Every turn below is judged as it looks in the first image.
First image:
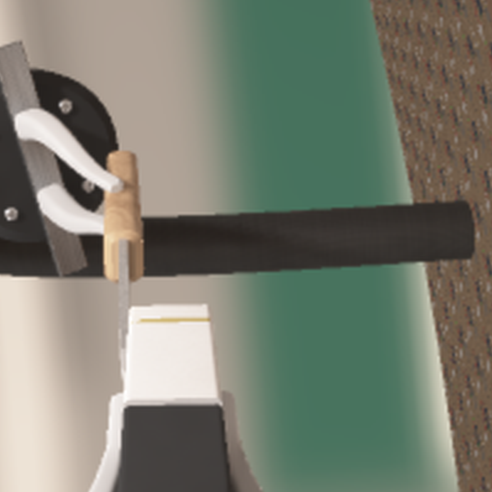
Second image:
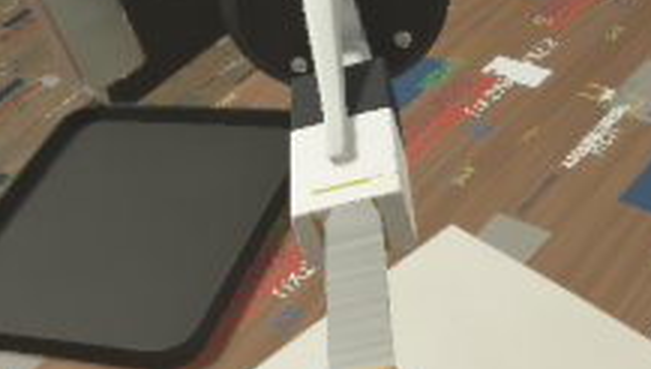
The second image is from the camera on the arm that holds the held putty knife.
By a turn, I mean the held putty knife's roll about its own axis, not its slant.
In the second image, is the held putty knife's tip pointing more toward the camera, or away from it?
away
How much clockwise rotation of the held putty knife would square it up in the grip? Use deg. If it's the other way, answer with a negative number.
-12.0
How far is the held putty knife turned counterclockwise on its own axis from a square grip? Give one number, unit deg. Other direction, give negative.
-12.0
